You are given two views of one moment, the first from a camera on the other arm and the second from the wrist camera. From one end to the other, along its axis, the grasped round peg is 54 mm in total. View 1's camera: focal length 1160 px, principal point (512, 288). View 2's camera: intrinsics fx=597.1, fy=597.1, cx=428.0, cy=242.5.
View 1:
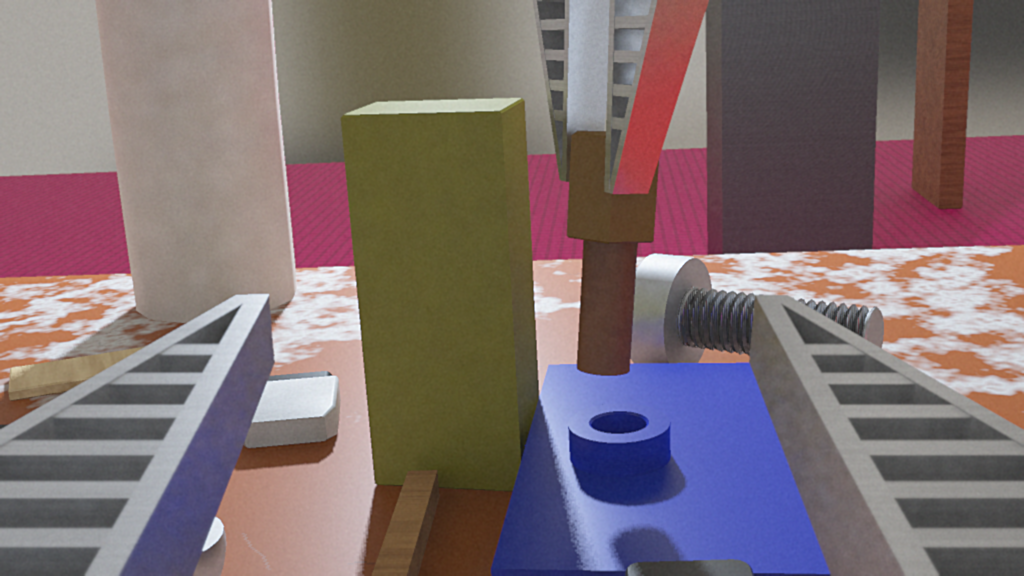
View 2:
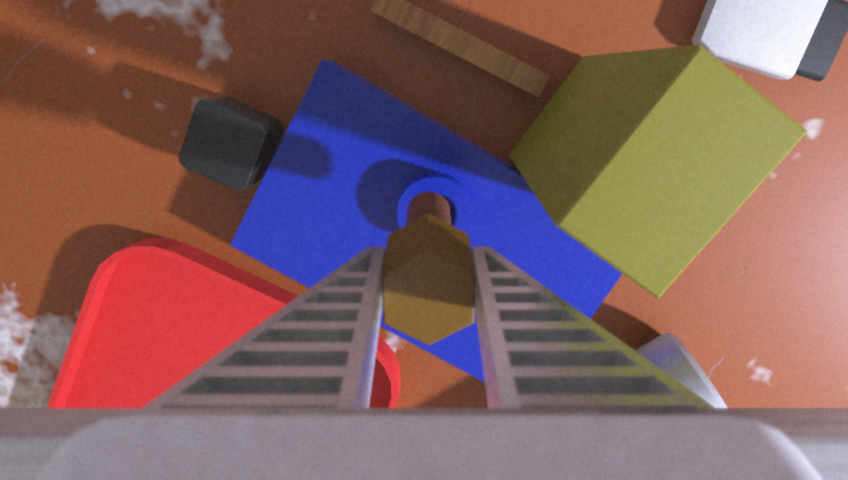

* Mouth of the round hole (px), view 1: (618, 422)
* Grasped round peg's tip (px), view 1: (603, 369)
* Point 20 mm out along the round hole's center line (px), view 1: (616, 342)
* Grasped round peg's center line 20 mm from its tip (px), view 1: (608, 283)
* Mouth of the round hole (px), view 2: (434, 214)
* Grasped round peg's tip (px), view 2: (428, 211)
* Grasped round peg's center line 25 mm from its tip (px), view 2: (428, 245)
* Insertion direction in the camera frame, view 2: [0.04, -0.28, 0.96]
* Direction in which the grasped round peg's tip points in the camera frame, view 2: [0.00, -0.39, 0.92]
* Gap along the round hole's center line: 14.6 mm
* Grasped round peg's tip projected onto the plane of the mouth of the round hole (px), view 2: (430, 201)
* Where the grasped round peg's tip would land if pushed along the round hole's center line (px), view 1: (605, 427)

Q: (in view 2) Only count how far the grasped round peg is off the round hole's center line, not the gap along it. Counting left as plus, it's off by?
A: 1.4 mm

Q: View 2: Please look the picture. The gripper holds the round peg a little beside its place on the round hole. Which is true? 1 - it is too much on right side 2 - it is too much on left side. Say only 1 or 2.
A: 2

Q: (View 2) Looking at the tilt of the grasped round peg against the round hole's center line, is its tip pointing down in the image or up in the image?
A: Up

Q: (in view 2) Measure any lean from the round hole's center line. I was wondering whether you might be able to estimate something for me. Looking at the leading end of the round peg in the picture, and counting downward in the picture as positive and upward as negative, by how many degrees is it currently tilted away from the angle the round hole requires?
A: -7°

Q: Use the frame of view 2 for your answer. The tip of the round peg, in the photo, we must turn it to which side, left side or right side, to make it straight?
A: right

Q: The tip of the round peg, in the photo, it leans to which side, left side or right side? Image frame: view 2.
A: left

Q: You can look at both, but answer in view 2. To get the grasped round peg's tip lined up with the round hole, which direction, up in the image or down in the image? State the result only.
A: Down

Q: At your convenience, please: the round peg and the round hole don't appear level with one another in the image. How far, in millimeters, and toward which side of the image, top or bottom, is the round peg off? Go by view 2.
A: Toward the top, 4.4 mm
